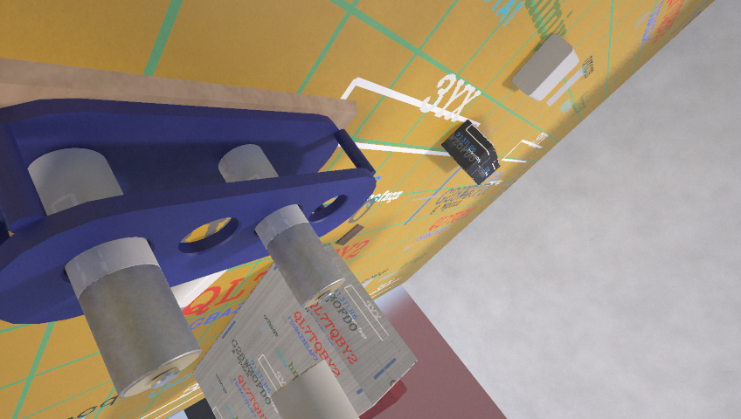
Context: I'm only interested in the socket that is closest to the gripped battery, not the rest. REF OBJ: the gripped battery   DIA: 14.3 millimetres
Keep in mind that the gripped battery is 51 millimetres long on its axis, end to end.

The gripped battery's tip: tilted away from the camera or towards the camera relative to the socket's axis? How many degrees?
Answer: Away, 1°
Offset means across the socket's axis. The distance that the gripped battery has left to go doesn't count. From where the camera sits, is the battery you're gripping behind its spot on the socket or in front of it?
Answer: Behind
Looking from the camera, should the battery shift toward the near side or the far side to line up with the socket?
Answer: Near side
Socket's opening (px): [210, 237]
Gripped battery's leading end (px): [297, 376]
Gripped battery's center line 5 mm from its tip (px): [308, 395]
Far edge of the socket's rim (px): [216, 247]
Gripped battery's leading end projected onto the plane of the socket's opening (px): [220, 239]
